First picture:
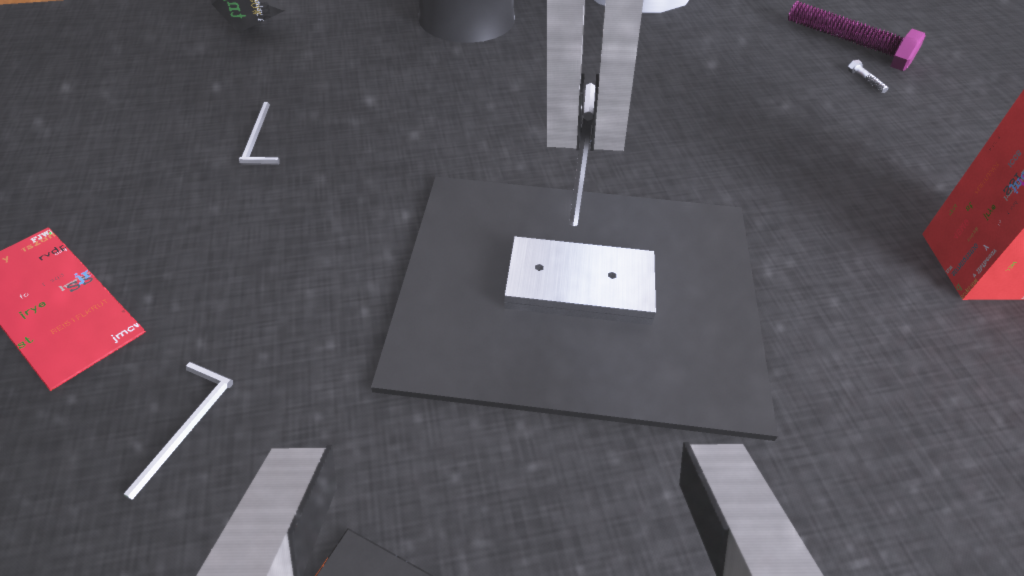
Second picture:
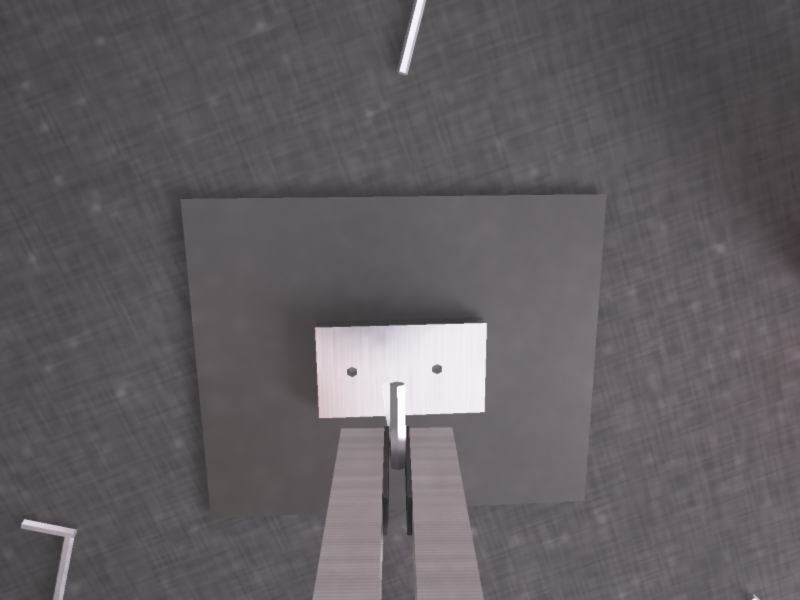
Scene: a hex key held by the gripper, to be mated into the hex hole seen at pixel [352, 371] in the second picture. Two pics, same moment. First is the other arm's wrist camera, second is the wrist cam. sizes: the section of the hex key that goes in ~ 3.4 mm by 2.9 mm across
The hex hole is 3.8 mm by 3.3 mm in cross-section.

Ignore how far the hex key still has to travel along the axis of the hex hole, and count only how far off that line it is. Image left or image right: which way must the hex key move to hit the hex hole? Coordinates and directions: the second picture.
Image left

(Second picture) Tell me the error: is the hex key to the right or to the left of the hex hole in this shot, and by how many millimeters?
To the right, 11 millimeters

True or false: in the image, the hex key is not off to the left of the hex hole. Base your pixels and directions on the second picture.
True

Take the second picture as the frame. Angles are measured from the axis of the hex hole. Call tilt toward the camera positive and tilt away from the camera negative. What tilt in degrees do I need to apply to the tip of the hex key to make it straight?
+3°

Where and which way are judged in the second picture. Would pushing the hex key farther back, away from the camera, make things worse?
No

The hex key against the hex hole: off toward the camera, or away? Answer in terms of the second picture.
toward the camera

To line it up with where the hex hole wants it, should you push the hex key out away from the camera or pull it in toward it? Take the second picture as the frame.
Push out
